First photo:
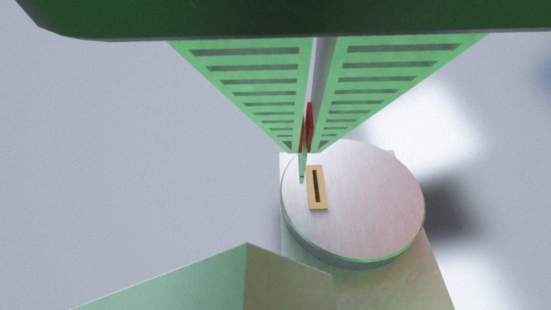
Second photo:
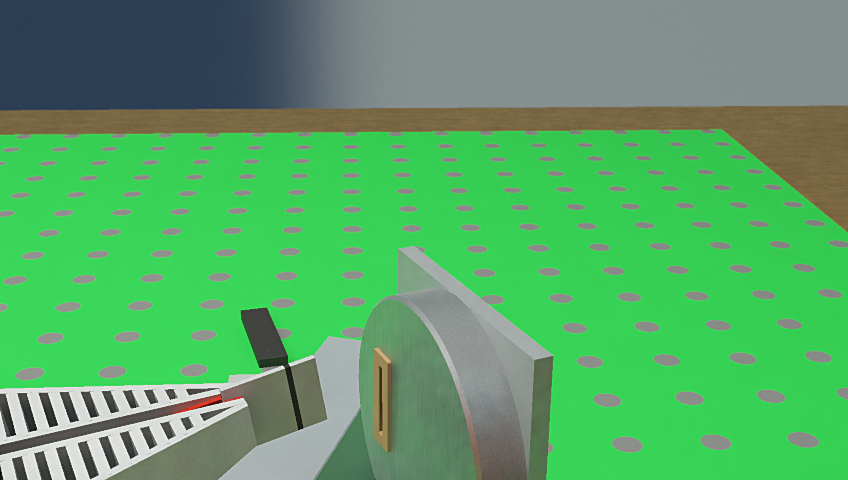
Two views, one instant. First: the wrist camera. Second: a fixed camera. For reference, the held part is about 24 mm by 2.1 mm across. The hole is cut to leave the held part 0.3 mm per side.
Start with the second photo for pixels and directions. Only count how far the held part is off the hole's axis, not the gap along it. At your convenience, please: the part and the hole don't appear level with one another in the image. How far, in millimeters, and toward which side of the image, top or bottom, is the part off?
Toward the top, 8.3 mm
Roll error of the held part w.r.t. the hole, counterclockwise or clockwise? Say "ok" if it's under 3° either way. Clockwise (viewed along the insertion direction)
ok
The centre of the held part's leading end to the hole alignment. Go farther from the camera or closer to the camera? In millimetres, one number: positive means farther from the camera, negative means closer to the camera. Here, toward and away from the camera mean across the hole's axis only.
-7.5
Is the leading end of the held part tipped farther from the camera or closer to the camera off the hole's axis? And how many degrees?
4° closer
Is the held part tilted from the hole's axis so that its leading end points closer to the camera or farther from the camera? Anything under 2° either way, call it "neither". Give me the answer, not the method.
Closer
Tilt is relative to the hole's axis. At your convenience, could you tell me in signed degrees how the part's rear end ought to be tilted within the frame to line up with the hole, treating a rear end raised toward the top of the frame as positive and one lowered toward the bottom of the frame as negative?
+8°
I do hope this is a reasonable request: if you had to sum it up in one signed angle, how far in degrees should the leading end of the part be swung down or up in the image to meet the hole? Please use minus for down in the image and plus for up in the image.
-8°
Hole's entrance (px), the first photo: [316, 185]
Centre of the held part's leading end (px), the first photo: [300, 165]
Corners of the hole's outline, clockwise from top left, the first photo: [312, 170], [316, 169], [320, 202], [316, 202]
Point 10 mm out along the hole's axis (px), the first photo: [317, 176]
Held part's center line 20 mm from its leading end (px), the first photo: [302, 147]
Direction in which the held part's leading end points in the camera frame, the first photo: [0.03, 0.51, 0.86]
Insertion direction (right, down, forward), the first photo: [0.03, 0.64, 0.77]
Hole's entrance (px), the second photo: [380, 400]
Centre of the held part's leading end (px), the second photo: [320, 387]
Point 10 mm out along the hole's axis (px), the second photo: [351, 407]
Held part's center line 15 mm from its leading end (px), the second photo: [277, 403]
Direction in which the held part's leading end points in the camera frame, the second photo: [0.89, -0.29, 0.35]
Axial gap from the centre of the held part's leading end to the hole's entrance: 16.8 mm
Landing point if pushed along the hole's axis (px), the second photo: [367, 377]
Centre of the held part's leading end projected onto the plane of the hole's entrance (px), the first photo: [299, 181]
